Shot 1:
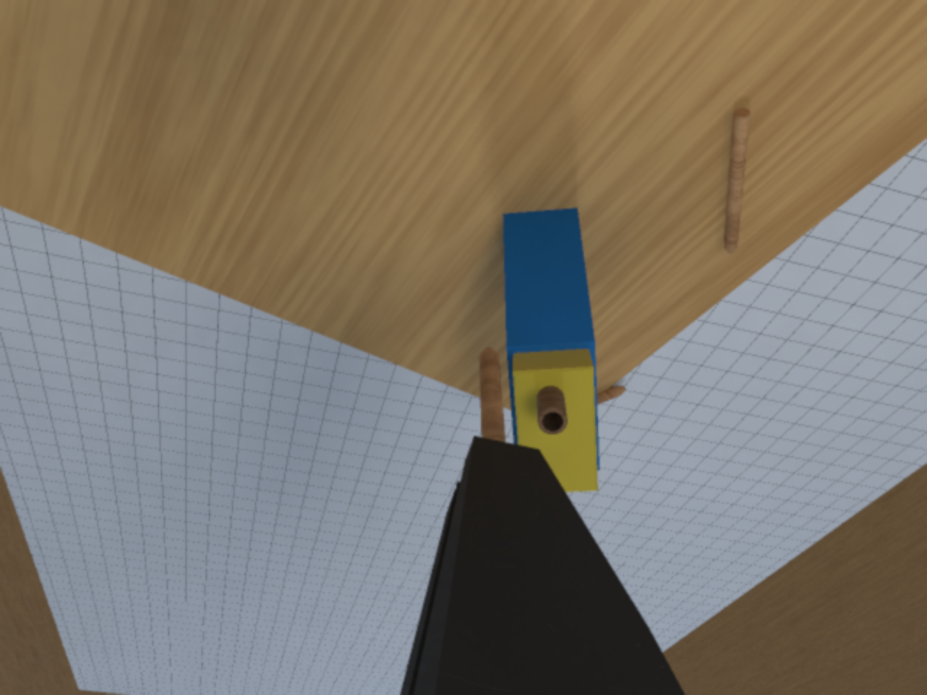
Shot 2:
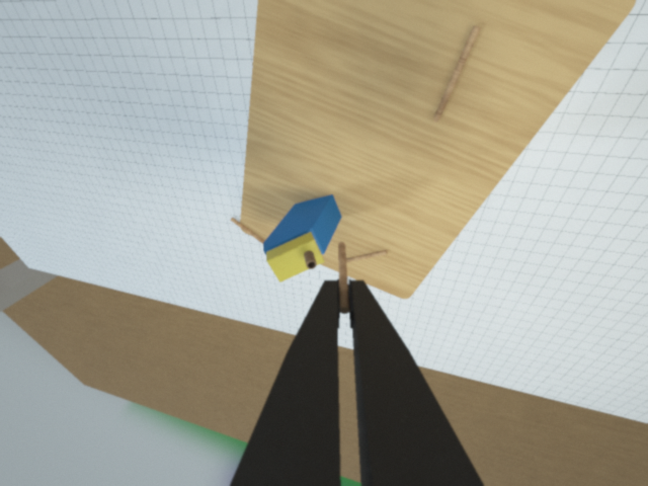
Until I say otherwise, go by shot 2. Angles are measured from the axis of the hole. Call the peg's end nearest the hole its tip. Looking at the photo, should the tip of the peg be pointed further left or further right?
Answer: It should be pointed further left.
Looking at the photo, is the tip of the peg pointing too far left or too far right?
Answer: It's pointing too far right.
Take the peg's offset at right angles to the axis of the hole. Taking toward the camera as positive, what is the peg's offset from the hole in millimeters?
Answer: 18.3 mm
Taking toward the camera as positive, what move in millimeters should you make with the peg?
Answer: -18.3 mm
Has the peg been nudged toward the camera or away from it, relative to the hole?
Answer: Toward it
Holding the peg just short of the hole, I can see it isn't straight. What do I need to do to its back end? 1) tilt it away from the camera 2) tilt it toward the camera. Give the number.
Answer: 2
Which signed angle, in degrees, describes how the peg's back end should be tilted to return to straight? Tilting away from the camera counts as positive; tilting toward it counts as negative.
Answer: -4°
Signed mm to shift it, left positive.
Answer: 29.4 mm
